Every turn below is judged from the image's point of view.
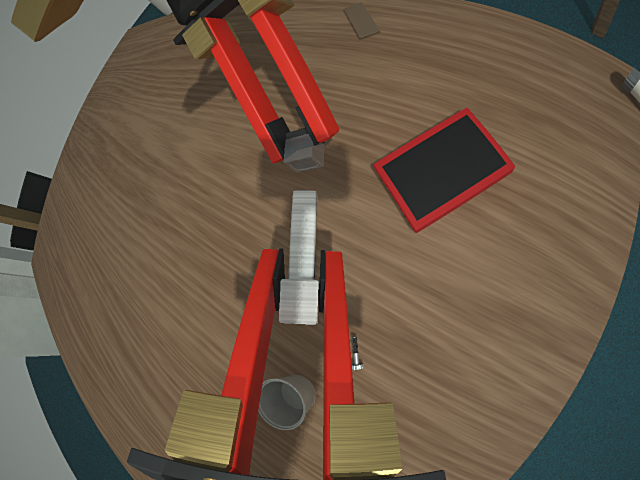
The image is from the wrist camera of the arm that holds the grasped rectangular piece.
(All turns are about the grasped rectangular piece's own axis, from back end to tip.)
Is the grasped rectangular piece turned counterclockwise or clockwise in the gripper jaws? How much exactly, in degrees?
Counterclockwise, 3°
